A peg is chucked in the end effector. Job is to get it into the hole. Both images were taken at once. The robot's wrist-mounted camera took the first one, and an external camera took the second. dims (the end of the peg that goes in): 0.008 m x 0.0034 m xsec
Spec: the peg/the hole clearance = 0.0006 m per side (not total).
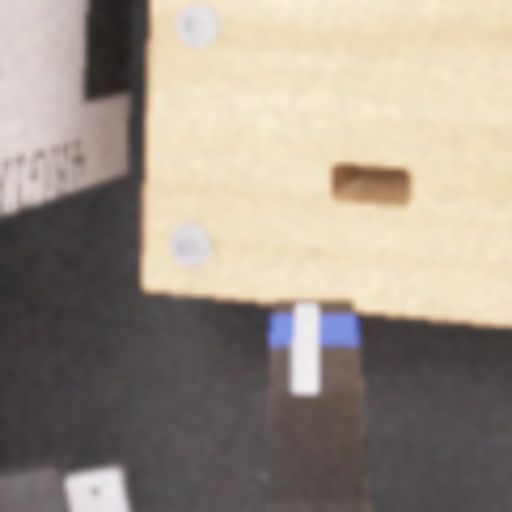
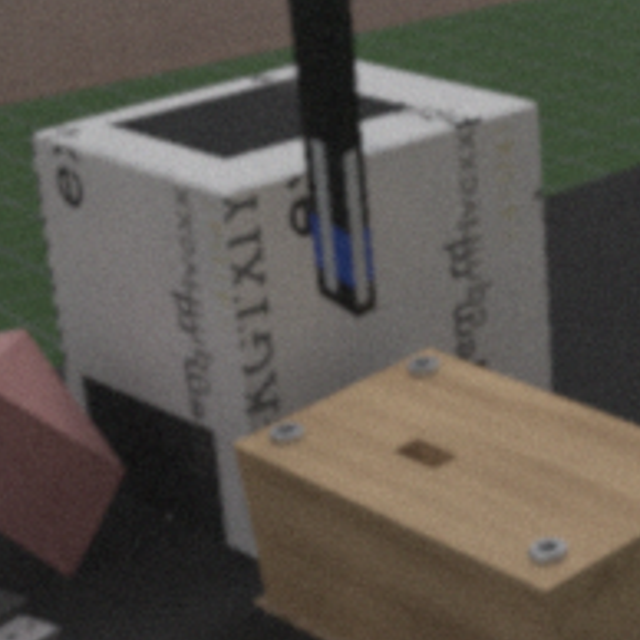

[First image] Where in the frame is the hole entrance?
(370, 184)

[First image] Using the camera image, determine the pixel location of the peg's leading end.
(314, 314)

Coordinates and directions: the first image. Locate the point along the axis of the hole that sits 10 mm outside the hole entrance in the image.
(352, 205)

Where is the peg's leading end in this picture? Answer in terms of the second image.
(347, 302)

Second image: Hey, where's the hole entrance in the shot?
(425, 453)

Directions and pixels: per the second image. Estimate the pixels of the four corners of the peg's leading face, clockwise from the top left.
(321, 295), (336, 287), (373, 310), (358, 318)

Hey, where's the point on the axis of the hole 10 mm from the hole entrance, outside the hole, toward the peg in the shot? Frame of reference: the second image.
(413, 386)

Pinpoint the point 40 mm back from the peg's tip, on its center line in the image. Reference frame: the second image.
(320, 17)

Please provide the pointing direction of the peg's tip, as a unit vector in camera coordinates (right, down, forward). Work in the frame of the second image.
[0.02, 0.75, 0.66]

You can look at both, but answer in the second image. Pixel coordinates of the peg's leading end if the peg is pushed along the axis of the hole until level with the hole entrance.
(380, 474)

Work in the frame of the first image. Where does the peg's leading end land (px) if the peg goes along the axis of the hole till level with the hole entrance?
(363, 250)

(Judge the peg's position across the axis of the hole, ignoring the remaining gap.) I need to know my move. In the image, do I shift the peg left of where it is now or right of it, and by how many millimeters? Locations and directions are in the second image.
Right of it, 6 mm

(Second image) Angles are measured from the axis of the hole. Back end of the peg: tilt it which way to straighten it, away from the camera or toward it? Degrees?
Away from the camera, 12°

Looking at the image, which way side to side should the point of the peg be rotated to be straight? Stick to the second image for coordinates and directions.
Right

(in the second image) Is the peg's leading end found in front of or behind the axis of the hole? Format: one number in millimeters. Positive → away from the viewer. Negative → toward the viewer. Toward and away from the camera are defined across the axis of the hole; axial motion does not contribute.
-4
